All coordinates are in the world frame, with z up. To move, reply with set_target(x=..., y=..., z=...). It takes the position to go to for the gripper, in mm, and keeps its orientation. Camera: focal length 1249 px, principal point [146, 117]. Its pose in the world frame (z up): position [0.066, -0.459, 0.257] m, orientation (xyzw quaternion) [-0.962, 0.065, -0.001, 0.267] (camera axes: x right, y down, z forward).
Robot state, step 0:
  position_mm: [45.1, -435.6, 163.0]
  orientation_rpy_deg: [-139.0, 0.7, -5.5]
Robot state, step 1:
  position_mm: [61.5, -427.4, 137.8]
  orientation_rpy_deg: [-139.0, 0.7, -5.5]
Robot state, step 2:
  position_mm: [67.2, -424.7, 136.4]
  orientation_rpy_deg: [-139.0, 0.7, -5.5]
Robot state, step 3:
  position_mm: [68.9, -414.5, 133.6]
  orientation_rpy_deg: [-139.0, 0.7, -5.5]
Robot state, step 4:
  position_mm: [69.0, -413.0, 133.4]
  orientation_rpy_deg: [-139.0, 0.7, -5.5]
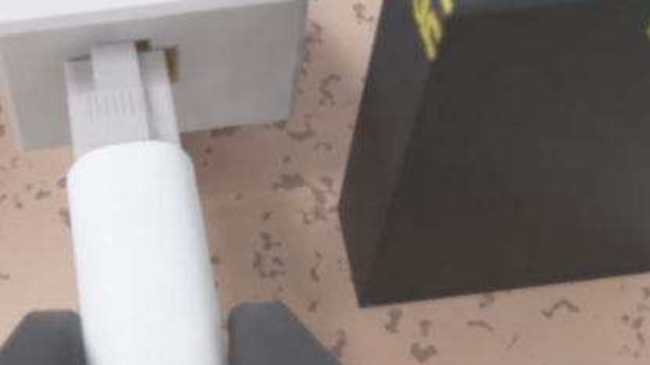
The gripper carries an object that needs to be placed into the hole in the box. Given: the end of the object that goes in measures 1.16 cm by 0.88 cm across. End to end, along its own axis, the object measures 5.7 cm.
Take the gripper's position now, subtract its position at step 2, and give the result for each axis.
[1.8, 11.7, -3.0]

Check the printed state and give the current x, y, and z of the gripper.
[69.0, -413.0, 133.4]
